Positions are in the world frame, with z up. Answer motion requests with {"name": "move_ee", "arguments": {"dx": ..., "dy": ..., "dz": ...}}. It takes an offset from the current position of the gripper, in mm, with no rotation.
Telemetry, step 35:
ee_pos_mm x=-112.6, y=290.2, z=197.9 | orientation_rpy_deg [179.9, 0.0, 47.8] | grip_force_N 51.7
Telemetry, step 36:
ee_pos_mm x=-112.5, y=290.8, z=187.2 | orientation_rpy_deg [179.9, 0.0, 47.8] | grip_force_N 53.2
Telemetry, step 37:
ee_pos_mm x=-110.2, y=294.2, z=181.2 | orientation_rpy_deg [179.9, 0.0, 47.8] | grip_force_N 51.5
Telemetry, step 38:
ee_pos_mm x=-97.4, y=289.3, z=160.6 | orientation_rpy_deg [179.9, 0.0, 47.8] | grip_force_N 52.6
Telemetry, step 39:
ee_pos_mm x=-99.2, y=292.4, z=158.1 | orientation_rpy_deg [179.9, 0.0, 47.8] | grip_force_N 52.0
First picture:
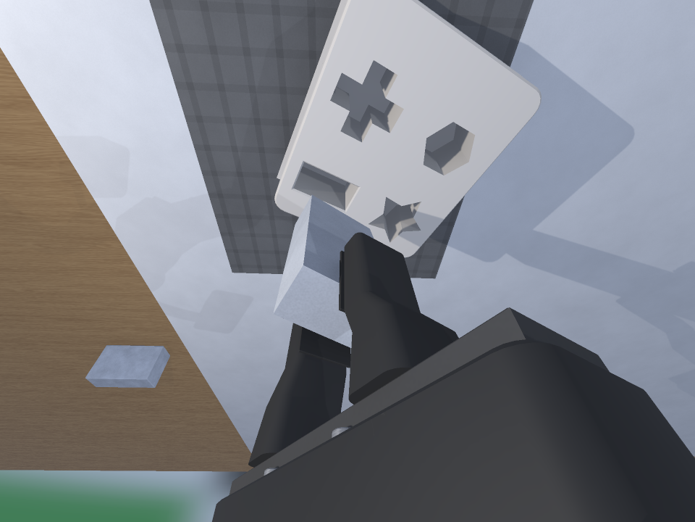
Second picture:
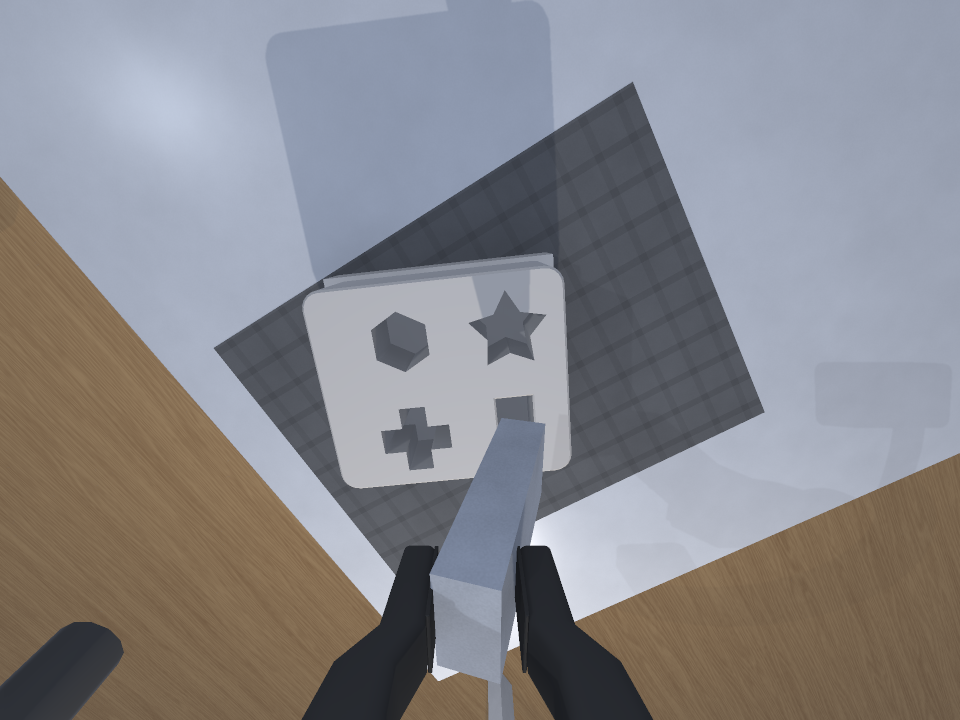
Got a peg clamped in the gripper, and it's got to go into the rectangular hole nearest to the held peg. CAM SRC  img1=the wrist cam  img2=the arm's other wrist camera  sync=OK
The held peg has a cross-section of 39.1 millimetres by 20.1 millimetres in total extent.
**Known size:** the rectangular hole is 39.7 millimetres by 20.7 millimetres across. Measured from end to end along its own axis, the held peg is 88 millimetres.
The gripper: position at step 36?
x=-112.5, y=290.8, z=187.2
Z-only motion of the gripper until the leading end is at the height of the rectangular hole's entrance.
{"name": "move_ee", "arguments": {"dx": 0.0, "dy": 0.0, "dz": -41.5}}
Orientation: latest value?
[179.9, 0.0, 47.8]
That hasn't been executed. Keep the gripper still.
{"name": "move_ee", "arguments": {"dx": 0.0, "dy": 0.0, "dz": 0.0}}
